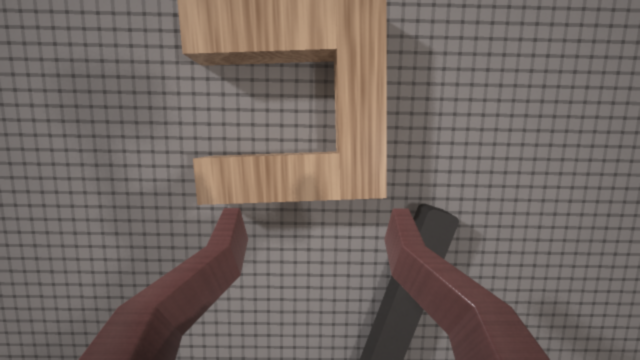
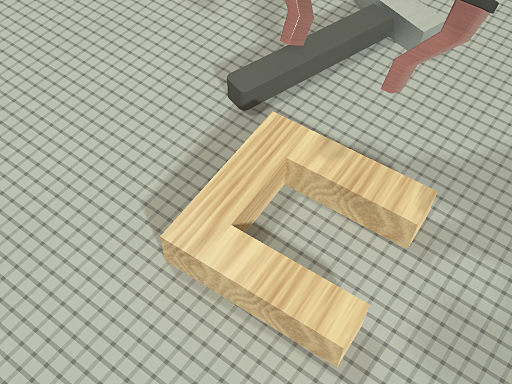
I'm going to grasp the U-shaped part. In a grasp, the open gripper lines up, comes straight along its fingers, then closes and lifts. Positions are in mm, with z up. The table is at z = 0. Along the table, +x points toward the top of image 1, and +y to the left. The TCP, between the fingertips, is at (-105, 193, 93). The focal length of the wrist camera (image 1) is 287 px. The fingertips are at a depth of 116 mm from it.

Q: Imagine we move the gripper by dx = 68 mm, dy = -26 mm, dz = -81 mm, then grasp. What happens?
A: It's held firmly, and lifts cleanly.

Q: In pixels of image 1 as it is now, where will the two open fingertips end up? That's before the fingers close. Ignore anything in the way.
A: (312, 86) and (401, 86)

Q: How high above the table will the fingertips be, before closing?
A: 12 mm

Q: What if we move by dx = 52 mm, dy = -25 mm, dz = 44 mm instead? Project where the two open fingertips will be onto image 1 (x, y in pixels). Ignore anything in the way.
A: (298, 61) and (553, 63)

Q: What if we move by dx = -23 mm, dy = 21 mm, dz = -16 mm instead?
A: (210, 261) and (333, 261)

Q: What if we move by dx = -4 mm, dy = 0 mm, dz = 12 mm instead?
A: (236, 245) and (395, 245)

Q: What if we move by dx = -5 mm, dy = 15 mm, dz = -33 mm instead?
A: (231, 214) and (343, 214)

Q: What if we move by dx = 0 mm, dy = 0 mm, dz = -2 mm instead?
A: (245, 223) and (387, 223)

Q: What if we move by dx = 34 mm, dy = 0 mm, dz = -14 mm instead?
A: (249, 138) and (382, 139)
